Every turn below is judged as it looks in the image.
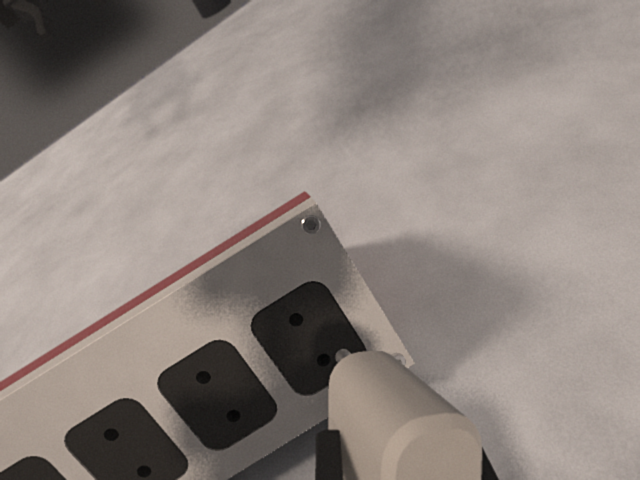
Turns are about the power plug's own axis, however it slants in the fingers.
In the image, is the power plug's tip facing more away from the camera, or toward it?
away
